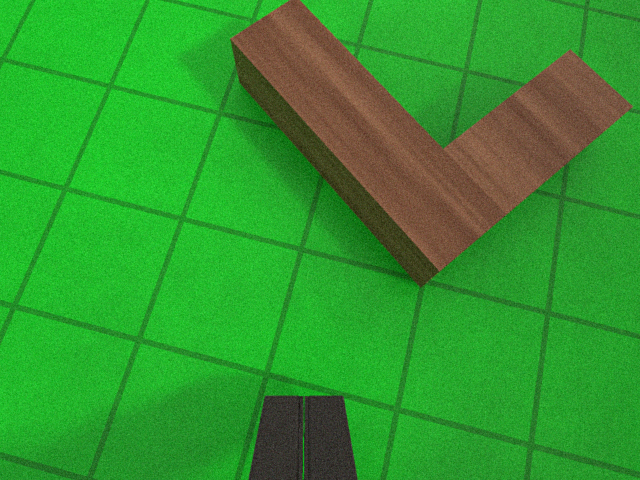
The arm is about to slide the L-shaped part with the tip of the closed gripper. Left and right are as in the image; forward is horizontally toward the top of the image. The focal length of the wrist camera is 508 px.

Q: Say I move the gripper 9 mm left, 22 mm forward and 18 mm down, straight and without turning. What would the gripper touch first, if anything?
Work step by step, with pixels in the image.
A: Path of the gripper's tip: (303, 415) to (270, 318)
Height above the table: 10 mm to -8 mm
After 12 mm, a finger hits the table at (282, 389).
Answer: The table
